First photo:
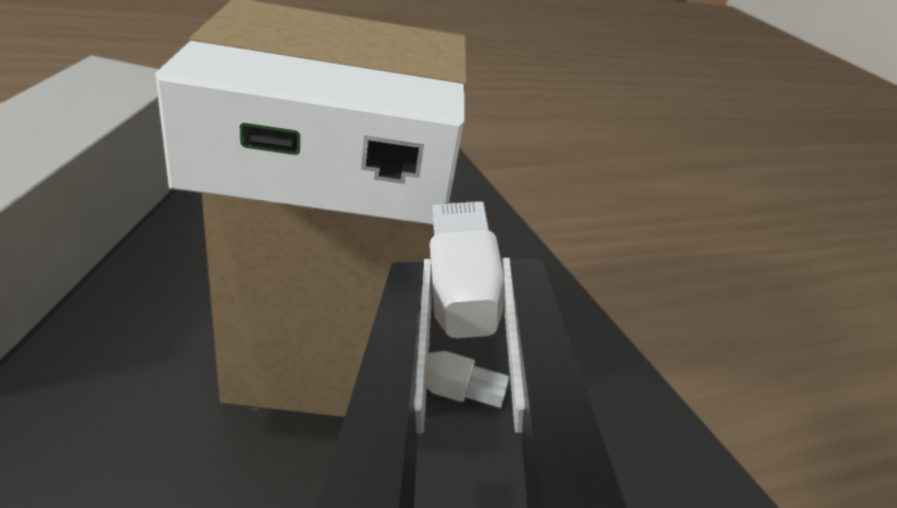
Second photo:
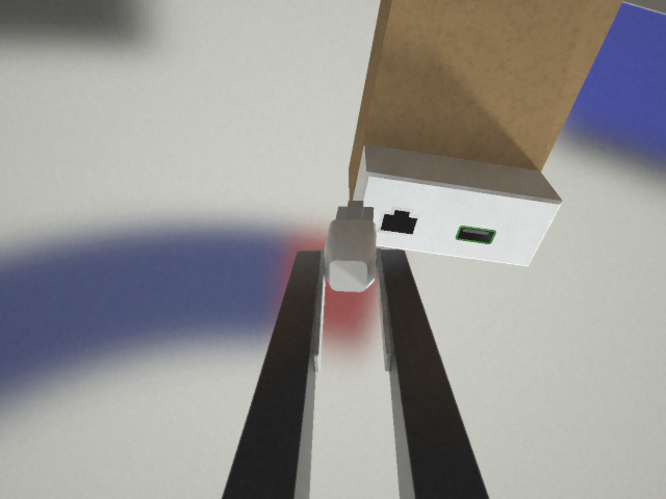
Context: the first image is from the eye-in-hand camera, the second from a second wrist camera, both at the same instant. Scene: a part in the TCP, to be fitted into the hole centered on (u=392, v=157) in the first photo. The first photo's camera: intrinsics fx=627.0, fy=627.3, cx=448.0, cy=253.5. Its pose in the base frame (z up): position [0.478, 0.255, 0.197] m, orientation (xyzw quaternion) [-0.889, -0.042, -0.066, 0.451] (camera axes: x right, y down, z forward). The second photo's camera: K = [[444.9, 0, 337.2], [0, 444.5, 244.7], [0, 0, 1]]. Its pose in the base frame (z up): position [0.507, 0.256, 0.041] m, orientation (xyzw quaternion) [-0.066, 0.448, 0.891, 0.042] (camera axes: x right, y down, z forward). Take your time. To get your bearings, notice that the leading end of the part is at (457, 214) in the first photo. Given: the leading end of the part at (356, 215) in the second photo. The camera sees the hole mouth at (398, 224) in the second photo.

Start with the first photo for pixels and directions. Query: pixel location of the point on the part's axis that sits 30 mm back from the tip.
(469, 304)
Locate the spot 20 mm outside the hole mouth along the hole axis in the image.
(383, 200)
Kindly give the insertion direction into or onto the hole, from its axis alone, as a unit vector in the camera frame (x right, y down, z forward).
[0.01, -0.59, 0.81]
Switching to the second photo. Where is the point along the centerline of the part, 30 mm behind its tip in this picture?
(349, 268)
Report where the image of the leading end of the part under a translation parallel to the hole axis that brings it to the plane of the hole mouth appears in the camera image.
(355, 200)
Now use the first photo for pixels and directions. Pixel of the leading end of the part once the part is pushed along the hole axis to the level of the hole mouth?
(457, 193)
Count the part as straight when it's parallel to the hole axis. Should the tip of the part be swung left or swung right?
It should be swung right.
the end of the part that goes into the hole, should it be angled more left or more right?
right
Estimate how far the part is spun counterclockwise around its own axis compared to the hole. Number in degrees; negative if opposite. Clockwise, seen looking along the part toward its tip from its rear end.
11
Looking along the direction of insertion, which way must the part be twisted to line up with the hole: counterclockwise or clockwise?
clockwise
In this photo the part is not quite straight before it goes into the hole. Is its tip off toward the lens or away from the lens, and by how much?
Toward the lens, 4°
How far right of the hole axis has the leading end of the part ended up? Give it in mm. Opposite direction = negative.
16.6
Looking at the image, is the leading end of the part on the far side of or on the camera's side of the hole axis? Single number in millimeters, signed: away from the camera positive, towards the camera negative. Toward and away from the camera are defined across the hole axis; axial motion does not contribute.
8.2
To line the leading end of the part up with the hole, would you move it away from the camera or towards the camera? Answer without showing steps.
Towards
